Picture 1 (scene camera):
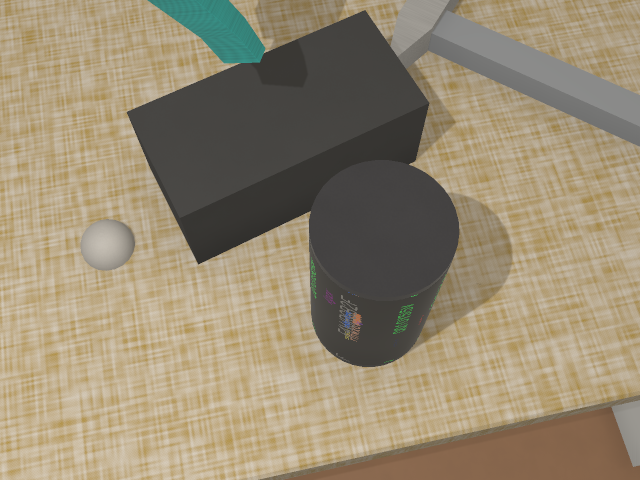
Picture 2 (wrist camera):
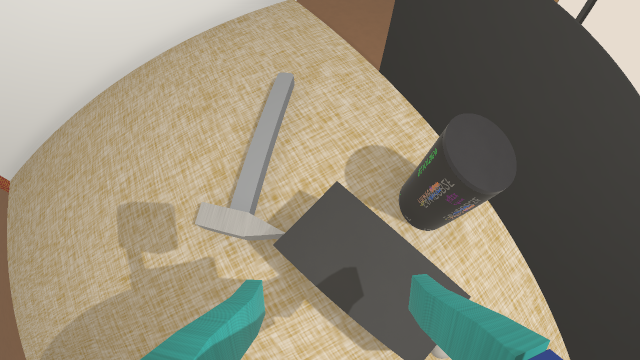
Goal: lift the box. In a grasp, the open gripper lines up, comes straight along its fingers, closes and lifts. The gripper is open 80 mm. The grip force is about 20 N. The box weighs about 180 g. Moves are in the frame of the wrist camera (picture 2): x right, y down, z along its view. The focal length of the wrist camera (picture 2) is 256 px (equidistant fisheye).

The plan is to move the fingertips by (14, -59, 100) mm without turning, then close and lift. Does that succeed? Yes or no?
No

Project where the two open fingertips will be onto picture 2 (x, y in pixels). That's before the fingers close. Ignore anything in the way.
(301, 185) and (390, 183)

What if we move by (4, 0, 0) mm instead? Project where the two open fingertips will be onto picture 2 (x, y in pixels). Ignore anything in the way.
(270, 298) and (416, 292)

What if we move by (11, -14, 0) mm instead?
(282, 274) and (430, 267)

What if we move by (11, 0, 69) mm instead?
(295, 260) and (394, 256)

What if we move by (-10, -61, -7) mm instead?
(235, 184) and (402, 182)

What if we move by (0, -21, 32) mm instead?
(272, 246) and (396, 243)

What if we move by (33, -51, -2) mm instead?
(325, 205) and (469, 200)

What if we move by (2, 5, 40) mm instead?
(279, 279) and (394, 276)
